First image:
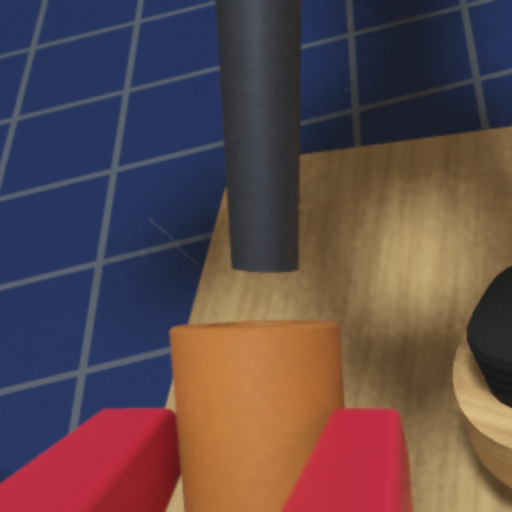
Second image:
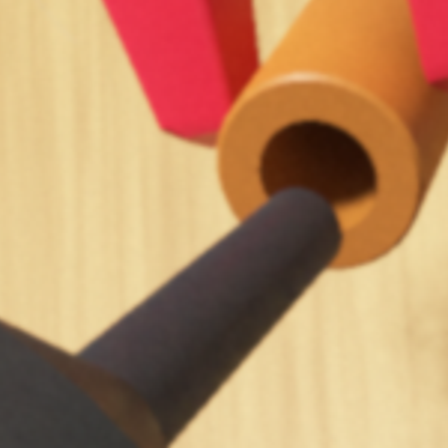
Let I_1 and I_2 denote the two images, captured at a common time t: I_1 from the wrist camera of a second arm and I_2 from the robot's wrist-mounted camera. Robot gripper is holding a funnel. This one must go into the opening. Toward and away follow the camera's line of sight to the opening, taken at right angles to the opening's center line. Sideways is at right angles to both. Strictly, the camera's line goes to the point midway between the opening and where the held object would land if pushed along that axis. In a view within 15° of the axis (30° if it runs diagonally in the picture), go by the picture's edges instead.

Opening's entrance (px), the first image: (257, 323)
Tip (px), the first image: (265, 268)
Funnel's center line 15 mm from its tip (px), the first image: (261, 120)
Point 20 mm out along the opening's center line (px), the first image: (243, 127)
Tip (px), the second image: (301, 230)
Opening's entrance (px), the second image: (318, 177)
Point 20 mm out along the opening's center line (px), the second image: (251, 295)
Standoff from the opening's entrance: 0.0057 m
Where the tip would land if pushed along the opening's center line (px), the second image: (319, 198)
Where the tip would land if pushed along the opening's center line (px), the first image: (269, 322)
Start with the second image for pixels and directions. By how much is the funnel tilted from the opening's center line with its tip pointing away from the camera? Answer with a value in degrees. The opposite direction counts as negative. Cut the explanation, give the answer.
1
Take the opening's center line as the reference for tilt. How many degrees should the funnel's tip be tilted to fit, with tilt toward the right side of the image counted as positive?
-8°
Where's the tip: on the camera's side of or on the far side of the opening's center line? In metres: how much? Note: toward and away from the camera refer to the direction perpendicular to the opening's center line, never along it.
0.0016 m to the far side
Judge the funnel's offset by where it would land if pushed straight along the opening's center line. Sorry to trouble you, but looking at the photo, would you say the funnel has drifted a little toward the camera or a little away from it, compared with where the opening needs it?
away
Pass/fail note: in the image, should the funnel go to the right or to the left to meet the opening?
To the left
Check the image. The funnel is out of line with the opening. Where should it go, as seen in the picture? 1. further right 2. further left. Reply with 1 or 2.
2
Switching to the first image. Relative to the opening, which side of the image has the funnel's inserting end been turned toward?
Left
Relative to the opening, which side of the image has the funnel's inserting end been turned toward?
Left
